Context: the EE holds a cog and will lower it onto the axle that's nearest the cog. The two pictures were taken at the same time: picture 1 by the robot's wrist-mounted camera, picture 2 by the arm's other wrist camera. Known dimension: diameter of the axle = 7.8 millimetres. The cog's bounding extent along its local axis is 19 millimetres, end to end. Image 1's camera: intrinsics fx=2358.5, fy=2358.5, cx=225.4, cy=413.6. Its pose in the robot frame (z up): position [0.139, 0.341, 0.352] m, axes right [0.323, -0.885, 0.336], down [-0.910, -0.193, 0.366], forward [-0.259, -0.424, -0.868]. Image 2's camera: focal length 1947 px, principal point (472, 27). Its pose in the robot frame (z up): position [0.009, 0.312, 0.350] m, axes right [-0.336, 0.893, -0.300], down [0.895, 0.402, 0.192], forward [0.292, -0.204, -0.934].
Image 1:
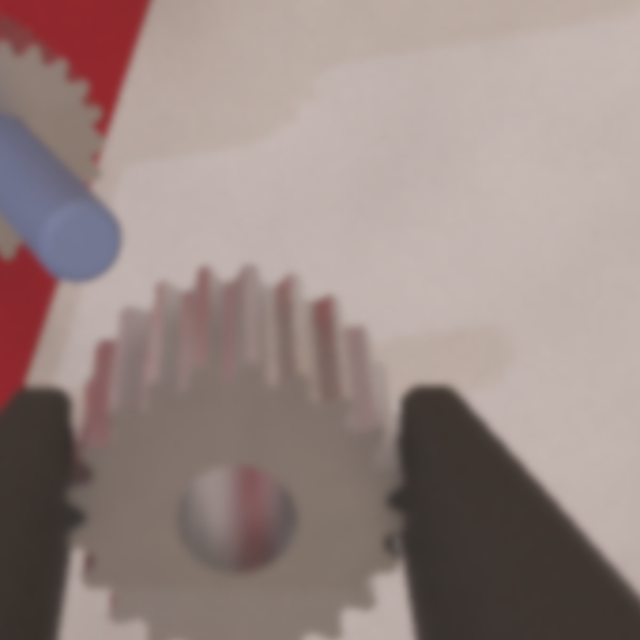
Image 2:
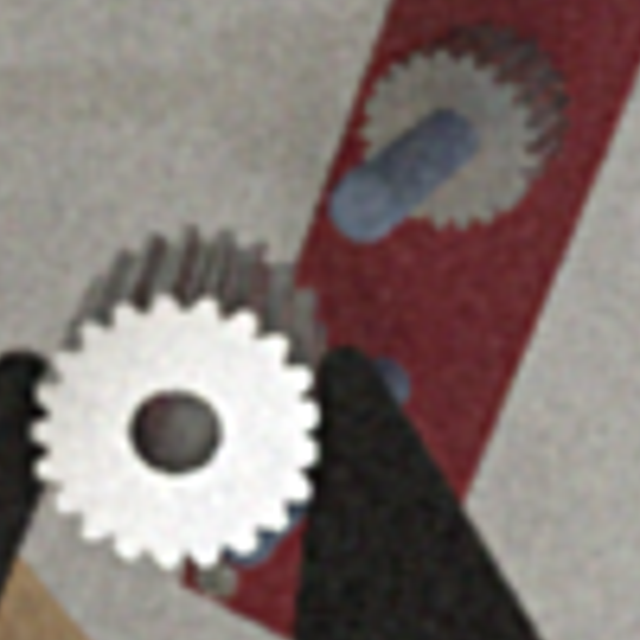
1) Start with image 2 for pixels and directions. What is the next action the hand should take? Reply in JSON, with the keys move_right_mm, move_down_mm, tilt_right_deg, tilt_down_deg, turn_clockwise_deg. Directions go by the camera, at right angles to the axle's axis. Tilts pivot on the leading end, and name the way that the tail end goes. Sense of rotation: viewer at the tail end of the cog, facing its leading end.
{"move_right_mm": -0.5, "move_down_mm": -0.6, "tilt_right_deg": -20, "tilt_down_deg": 0, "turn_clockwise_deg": 0}
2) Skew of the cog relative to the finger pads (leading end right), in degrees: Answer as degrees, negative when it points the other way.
0.0
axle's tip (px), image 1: (83, 244)
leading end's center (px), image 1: (236, 407)
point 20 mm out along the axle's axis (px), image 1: (152, 318)
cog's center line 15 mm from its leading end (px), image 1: (236, 493)
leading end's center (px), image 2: (199, 345)
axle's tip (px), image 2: (359, 208)
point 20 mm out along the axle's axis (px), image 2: (288, 264)
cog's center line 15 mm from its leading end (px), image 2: (181, 412)
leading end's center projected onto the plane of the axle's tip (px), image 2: (363, 214)
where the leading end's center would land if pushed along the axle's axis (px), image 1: (78, 238)
